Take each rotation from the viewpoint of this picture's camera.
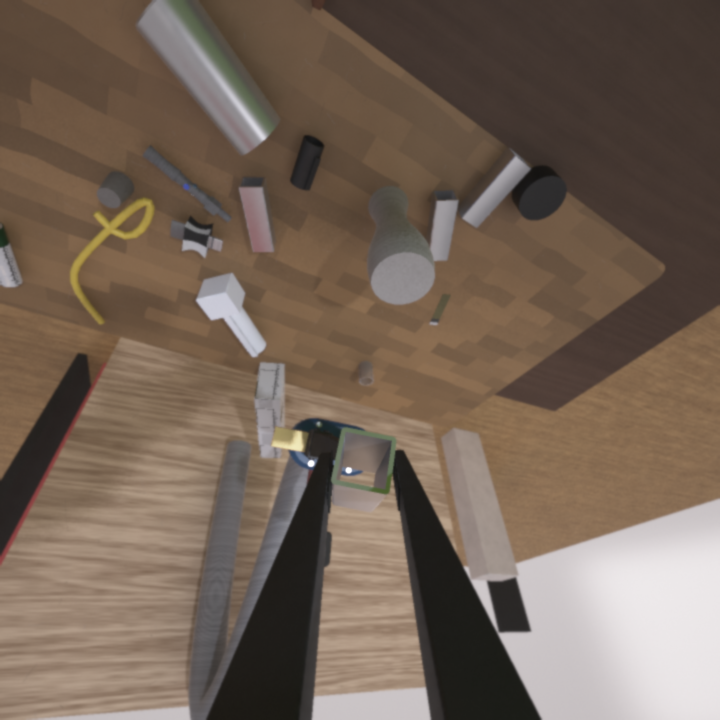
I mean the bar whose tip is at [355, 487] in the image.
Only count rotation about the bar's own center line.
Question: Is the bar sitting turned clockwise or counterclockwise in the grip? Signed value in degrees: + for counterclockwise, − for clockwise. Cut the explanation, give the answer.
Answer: -12

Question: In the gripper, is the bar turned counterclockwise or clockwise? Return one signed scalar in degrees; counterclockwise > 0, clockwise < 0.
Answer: -12
